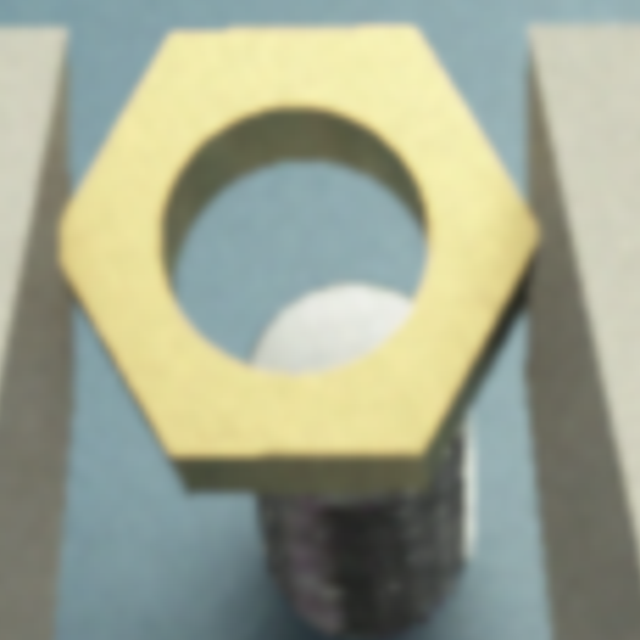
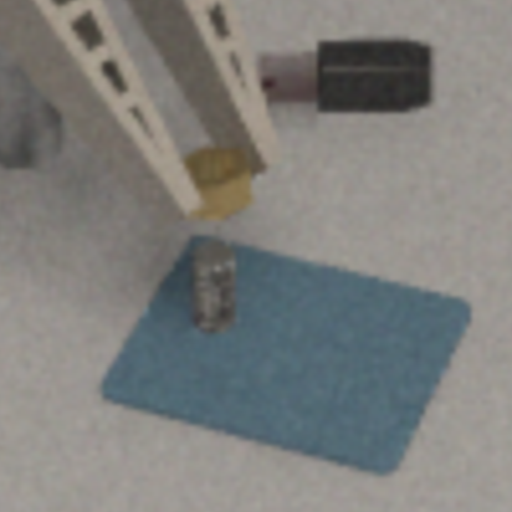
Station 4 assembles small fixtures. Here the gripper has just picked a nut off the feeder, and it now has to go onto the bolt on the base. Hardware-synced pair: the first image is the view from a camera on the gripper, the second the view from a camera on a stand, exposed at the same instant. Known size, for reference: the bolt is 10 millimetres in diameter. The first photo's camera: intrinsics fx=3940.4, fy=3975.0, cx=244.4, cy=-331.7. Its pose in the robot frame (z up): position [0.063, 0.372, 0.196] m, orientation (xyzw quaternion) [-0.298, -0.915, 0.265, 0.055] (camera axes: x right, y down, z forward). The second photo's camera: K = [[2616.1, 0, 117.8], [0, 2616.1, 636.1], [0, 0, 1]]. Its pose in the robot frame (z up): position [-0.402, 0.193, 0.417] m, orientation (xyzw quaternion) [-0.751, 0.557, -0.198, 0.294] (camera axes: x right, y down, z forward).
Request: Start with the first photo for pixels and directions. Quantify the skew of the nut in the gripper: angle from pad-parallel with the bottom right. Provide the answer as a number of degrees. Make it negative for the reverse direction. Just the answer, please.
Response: +3
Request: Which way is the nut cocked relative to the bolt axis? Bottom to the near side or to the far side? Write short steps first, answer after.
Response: If it were straight, the nut would be seen about 23° from end-on
It's seen about 13° from end-on
Its top leans 23 - 13 = 10° to the near side, so its bottom points to the far side
Answer: far side
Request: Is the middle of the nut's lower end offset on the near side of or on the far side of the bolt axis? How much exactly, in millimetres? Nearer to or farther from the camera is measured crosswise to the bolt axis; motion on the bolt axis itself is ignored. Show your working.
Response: The first photo: bottom at (304, 289), bolt at (353, 386)
The second photo: bottom at (214, 200), bolt at (213, 254)
Let g be the gap along the axis, d the offset away from the first photo's camera, and s the offset to the right in the first photo
s ≈ -1.6 mm
In the first photo it looks 3.9 mm out along the axis: 0.36 g + 0.93 d + 0.01 s = 3.9
In the second photo it looks 11.8 mm out along the axis: 0.76 g - 0.47 d - 0.44 s = 11.8
Solving: g = 13.9 mm, d = -1.2 mm
Answer: near side, 1.2 mm
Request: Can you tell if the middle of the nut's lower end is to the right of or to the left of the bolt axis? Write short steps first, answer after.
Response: Bottom at (304, 289), bolt at (353, 386)
Gap along the axis ≈ 13.8 mm
Pushed straight on, it lands at (319, 416)
Its miss has a component of 37.1 px left
Scale that way ≈ 23.45 px/mm
Offset = 37.1 / 23.45 = 1.6 mm
Answer: left
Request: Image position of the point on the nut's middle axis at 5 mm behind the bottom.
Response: (299, 259)
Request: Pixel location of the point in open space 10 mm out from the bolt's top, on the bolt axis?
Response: (345, 296)
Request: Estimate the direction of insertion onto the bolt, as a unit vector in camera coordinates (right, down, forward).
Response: [0.06, 0.52, 0.85]
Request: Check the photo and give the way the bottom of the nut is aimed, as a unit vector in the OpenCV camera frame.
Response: [0.06, 0.37, 0.93]
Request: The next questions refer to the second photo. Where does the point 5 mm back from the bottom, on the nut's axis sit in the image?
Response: (212, 180)
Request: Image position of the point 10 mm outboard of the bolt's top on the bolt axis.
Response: (212, 219)
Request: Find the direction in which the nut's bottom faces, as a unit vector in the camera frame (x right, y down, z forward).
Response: [0.12, 0.75, 0.65]
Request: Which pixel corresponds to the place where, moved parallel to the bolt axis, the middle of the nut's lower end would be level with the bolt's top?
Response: (214, 248)
